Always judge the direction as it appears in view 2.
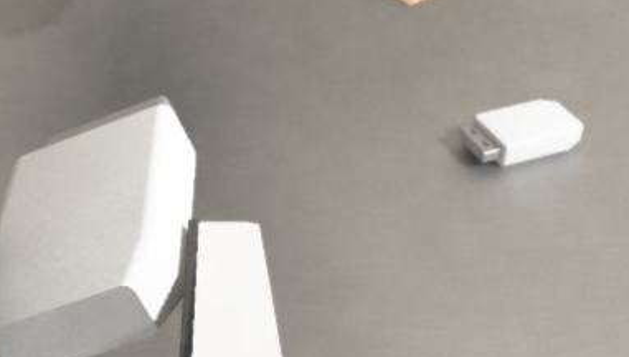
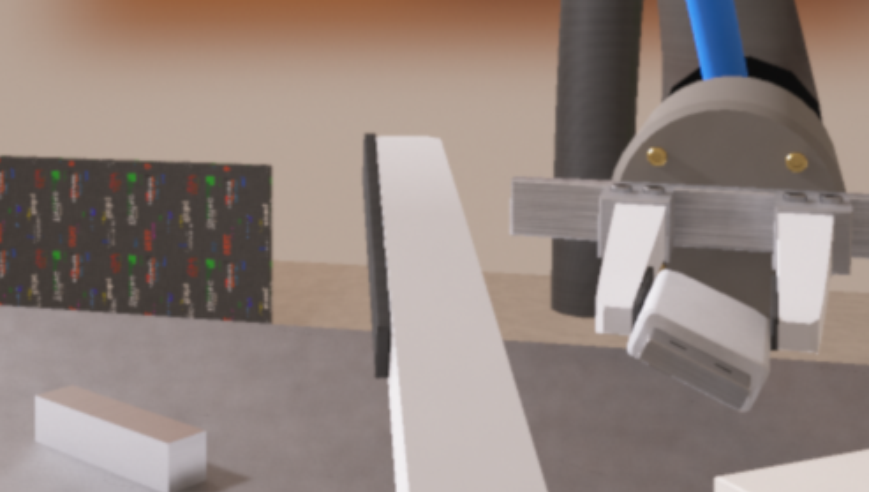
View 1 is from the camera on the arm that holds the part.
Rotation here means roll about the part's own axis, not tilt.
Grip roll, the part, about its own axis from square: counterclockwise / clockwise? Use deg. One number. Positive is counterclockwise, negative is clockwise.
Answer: -23
